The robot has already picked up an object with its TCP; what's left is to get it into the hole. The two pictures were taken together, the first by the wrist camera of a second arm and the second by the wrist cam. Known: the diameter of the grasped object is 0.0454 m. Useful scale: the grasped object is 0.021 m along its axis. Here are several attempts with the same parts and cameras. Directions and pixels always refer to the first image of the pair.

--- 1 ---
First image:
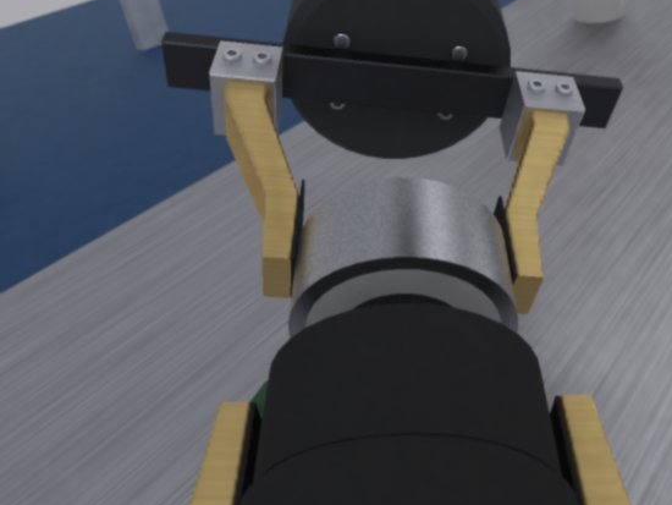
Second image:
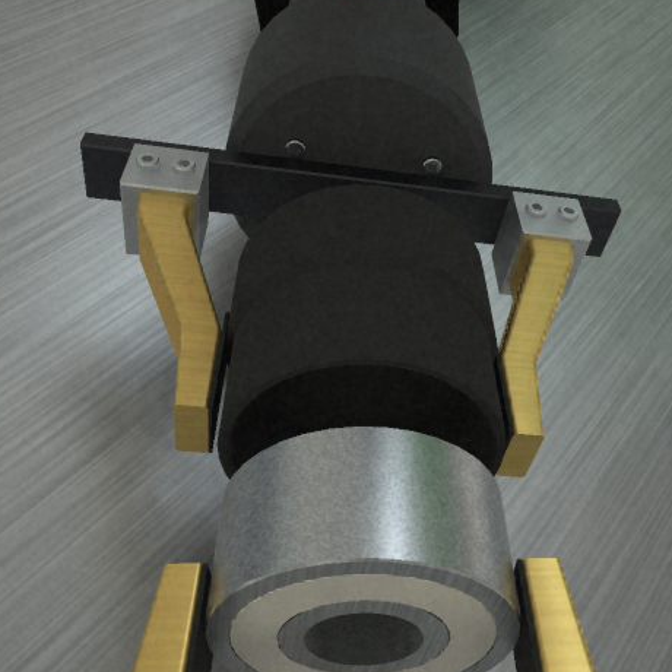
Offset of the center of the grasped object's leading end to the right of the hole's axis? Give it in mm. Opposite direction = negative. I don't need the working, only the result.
0.0
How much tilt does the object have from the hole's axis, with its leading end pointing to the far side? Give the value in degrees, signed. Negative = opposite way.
0.0
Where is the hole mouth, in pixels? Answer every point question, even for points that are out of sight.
[404, 384]

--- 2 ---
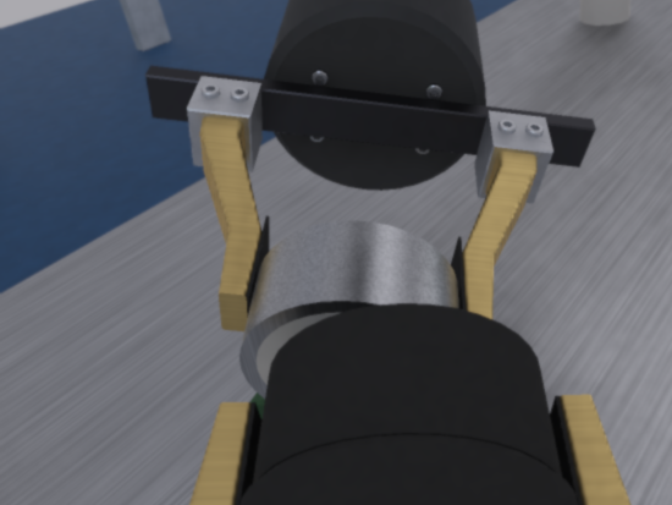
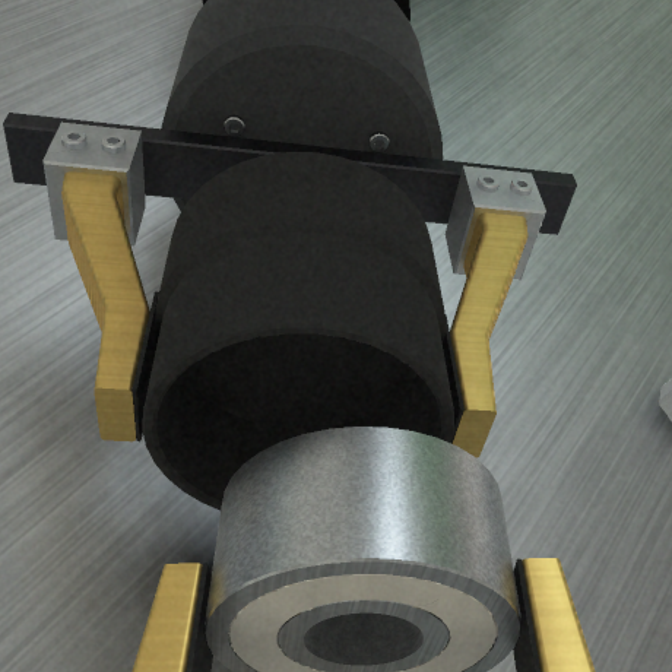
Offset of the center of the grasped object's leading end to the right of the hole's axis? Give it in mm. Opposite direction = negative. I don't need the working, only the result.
-10.4
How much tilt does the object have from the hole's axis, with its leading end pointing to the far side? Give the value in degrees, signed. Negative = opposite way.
-1.1
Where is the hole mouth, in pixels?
[404, 384]
